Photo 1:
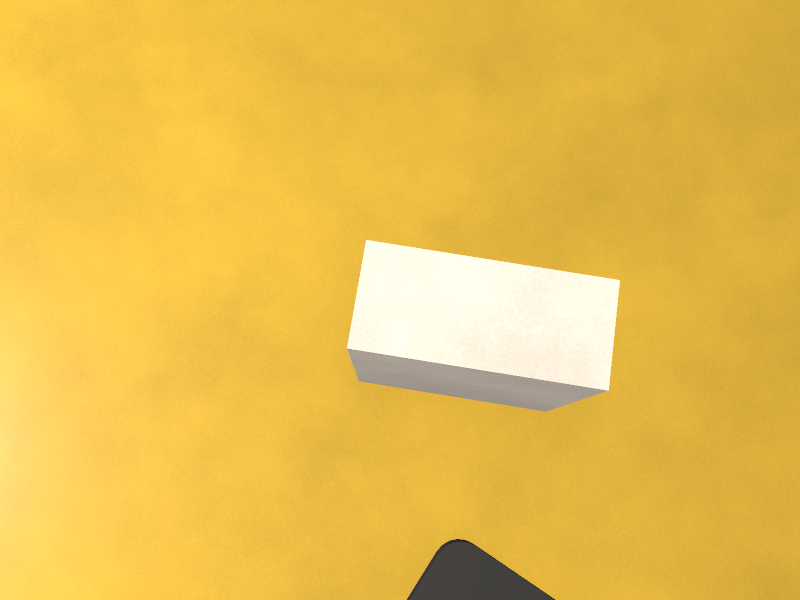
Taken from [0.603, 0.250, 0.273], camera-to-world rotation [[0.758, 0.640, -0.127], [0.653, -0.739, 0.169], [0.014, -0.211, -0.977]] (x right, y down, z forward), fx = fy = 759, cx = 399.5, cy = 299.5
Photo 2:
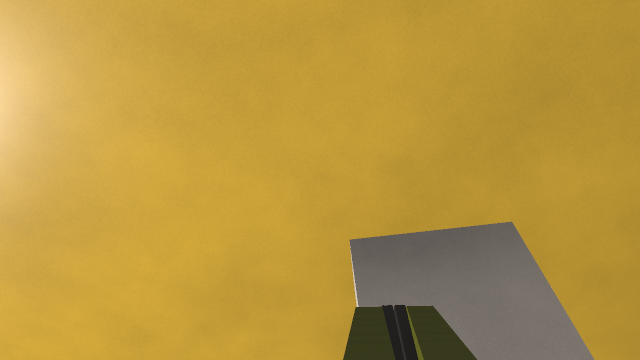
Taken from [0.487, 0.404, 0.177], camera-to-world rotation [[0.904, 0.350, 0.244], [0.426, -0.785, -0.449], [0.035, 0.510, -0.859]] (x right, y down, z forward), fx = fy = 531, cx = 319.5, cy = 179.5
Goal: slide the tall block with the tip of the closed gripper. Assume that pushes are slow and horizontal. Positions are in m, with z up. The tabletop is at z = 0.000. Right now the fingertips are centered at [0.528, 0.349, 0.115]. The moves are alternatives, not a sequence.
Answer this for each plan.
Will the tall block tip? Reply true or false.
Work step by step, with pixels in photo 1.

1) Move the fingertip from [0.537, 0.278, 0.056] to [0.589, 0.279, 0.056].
Center of mass: [469, 338]
Path: [281, 241] to [417, 353]
The push is 0.056 m up, and the edge of the base is 0.035 m past the center of mass.
Tipping takes table friction over about 0.6, and most tables have less.
Answer: false

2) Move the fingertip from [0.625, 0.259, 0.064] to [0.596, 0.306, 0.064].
Center of mass: [469, 338]
Path: [470, 493] to [497, 295]
The push is 0.064 m up, and the edge of the base is 0.015 m past the center of mass.
Tipping takes table friction over about 0.2, and most tables have more.
Answer: true

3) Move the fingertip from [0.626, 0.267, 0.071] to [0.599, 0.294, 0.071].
Center of mass: [469, 338]
Path: [497, 473] to [481, 328]
The push is 0.071 m up, and the edge of the base is 0.016 m past the center of mass.
Tipping takes table friction over about 0.2, and most tables have more.
Answer: true
